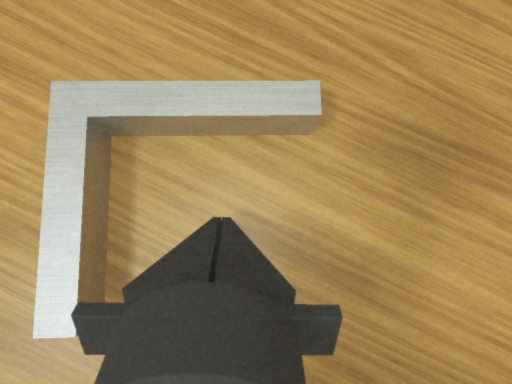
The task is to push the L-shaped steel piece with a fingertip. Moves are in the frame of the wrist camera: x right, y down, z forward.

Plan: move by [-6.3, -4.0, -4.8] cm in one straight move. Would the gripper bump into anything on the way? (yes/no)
no
